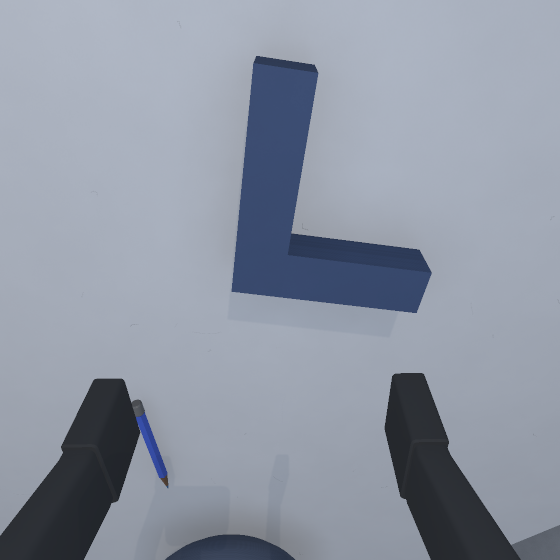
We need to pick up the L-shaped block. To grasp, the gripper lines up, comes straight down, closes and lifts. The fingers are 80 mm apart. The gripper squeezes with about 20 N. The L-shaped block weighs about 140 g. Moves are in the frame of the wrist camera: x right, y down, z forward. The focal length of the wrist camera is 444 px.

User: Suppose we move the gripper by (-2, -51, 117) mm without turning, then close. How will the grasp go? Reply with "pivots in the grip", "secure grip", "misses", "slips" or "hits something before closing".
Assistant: hits something before closing

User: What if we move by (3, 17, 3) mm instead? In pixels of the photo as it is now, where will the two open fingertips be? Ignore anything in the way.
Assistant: (146, 456) and (395, 453)

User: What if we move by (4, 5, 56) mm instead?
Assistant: (183, 381) and (365, 378)

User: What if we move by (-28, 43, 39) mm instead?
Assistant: (96, 485) and (294, 483)

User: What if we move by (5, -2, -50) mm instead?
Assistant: (76, 468) and (471, 463)

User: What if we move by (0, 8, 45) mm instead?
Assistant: (168, 396) and (361, 393)

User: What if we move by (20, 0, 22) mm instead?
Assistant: (208, 389) and (428, 385)
